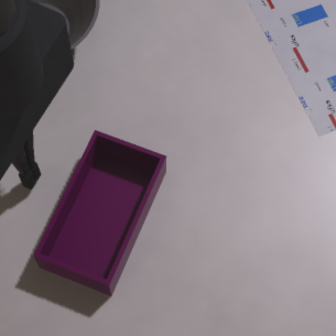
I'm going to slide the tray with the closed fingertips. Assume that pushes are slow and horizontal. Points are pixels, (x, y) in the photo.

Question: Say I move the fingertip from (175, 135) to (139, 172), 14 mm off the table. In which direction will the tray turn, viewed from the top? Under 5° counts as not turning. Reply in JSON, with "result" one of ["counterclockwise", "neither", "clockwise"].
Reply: {"result": "neither"}
